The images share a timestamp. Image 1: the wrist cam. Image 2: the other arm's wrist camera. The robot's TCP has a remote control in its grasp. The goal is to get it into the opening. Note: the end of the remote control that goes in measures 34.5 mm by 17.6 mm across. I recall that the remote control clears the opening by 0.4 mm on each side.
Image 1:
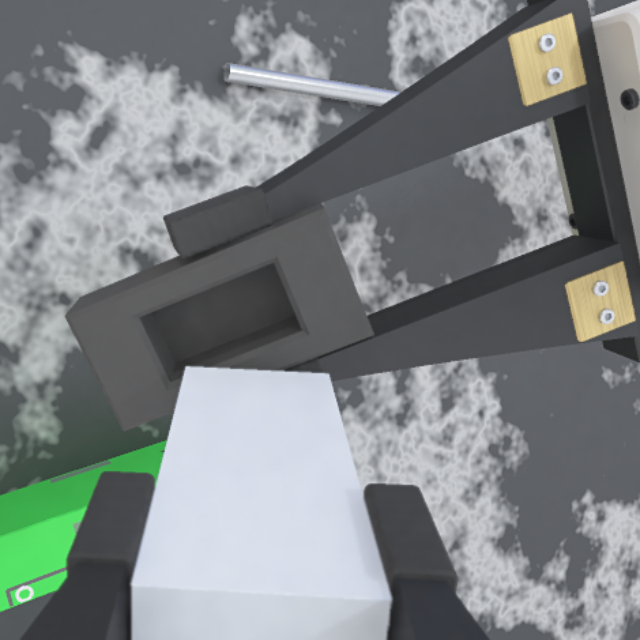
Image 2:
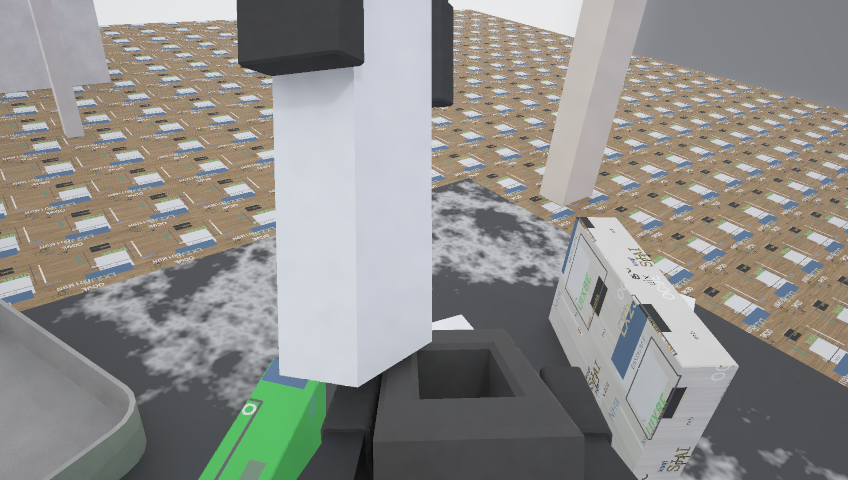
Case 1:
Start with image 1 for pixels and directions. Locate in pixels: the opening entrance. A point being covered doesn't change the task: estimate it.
[220, 325]

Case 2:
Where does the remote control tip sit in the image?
[255, 403]

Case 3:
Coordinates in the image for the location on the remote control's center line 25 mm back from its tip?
[255, 450]

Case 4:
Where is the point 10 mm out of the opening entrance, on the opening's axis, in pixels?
[218, 339]

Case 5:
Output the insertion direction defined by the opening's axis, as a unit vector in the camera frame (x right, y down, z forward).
[0.03, -0.29, 0.96]

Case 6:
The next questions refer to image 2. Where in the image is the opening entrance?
[459, 366]

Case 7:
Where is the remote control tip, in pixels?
[363, 356]

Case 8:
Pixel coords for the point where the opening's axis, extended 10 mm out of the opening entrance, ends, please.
[459, 321]

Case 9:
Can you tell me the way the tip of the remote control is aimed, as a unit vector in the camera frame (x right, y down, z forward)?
[0.00, 1.00, 0.07]

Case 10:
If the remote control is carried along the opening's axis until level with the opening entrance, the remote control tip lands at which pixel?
[364, 369]

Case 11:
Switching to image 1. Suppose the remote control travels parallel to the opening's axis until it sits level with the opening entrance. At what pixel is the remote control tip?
[255, 399]

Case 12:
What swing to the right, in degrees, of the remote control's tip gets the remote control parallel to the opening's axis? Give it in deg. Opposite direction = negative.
0

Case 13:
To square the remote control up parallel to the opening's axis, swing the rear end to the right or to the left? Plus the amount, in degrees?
0 degrees

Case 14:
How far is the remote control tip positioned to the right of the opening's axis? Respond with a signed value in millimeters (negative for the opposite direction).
9

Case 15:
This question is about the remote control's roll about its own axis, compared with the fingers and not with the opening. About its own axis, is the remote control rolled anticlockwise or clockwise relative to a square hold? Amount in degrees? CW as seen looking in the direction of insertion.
Clockwise, 1 degree

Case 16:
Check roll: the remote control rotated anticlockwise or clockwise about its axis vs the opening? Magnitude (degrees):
Clockwise, 26 degrees

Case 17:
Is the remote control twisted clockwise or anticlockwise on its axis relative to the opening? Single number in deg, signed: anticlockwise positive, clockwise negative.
-26

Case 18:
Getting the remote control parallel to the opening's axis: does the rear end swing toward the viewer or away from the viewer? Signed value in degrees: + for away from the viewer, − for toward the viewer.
1

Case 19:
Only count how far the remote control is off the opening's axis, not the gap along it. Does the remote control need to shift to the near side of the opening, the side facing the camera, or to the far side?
near

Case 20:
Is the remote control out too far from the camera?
Yes
